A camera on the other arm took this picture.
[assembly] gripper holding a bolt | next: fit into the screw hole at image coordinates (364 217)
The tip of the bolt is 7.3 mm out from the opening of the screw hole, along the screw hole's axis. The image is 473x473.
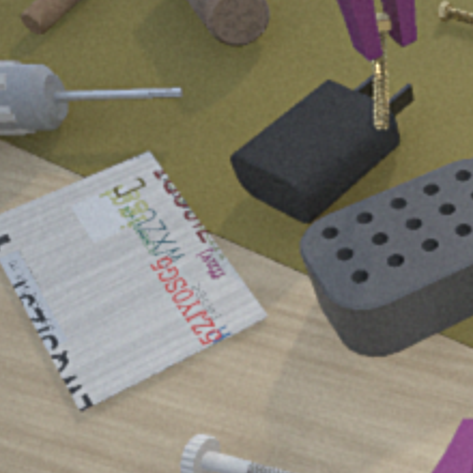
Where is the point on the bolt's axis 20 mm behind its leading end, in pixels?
(379, 57)

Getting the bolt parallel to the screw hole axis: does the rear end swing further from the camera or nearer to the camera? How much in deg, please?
14° nearer

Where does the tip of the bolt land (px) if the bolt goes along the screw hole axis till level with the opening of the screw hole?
(386, 146)

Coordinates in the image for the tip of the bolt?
(381, 126)

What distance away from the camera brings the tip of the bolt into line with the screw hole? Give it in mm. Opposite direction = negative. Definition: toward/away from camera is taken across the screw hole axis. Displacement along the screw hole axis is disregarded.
-27

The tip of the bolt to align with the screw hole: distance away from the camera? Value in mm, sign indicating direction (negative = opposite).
-27

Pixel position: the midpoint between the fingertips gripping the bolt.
(386, 46)

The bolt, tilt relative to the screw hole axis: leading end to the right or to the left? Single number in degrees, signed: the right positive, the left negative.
-11

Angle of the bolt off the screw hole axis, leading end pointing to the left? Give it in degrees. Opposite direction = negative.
11
